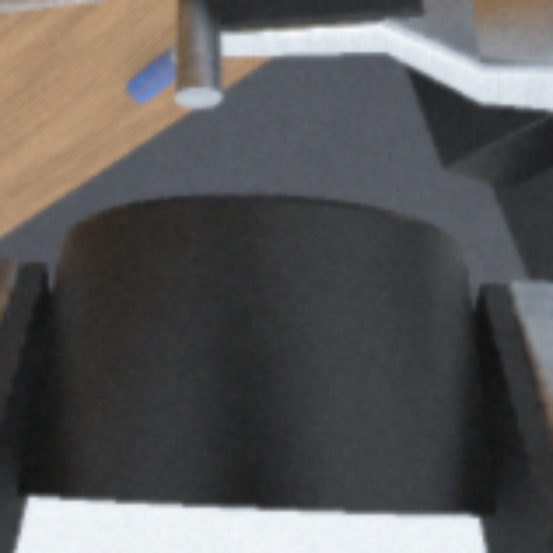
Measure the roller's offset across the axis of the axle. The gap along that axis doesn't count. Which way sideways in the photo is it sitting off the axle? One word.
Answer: right
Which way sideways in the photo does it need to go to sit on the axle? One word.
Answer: left
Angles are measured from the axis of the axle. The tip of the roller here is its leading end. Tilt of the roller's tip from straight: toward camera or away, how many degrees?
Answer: Toward, 2°
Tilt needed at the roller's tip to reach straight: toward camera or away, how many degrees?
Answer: Away, 2°
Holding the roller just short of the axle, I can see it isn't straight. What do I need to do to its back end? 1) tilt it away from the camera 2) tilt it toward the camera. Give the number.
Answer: 2
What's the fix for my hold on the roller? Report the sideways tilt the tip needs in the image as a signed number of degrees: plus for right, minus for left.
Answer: -4°
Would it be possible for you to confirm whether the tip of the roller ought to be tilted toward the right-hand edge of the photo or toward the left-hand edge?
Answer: It ought to be tilted toward the left-hand edge.
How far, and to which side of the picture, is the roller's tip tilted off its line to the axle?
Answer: 4° to the right
